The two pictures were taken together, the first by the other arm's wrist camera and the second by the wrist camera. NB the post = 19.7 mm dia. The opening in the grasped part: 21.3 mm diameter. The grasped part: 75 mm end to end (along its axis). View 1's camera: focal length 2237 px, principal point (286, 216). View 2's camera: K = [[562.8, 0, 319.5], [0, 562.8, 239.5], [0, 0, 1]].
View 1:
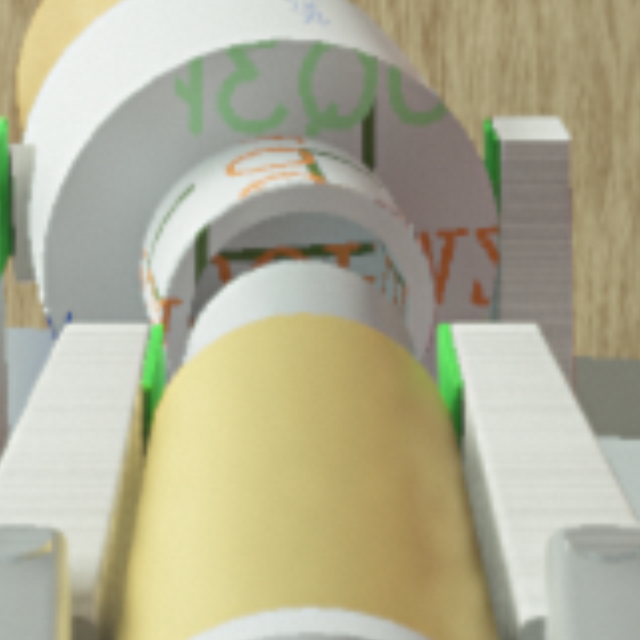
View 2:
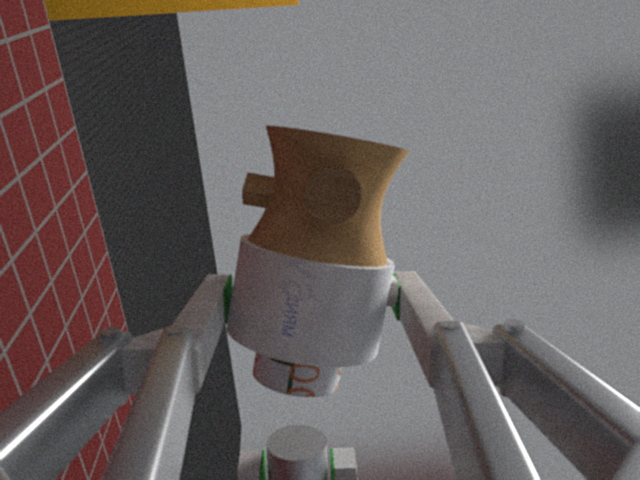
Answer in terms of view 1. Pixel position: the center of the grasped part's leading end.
(299, 316)

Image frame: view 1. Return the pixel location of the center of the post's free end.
(301, 373)

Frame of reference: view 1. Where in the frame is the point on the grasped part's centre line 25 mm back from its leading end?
(255, 224)

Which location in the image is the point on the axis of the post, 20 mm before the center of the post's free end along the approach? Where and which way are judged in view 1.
(299, 305)

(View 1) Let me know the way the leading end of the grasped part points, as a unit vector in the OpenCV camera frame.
[0.18, 0.34, -0.92]

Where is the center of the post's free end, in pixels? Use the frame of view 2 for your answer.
(296, 441)

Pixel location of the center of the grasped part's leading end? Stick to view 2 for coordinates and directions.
(295, 378)

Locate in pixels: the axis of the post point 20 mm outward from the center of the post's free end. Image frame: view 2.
(295, 385)

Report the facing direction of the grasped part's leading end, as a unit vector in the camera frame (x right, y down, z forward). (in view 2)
[-0.17, 0.98, 0.13]

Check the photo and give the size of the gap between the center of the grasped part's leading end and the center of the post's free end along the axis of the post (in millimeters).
23.7

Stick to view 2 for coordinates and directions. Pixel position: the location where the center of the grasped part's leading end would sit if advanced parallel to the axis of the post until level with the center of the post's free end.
(296, 445)

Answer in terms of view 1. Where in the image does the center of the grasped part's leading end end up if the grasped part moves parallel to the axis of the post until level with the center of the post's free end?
(301, 399)

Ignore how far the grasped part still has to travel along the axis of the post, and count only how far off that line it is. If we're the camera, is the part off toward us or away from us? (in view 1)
away from us

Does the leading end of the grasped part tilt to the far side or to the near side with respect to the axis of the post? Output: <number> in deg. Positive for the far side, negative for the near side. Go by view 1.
6

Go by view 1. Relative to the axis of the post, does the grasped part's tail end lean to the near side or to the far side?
near side

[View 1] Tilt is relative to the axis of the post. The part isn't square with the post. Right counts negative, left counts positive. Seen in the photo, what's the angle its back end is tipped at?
10°

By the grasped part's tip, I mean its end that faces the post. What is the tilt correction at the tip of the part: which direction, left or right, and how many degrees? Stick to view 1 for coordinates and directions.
Left, 10°

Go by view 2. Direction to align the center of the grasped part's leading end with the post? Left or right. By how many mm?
0.1 mm right

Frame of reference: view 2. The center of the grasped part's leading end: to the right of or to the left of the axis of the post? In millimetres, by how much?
0.1 mm left
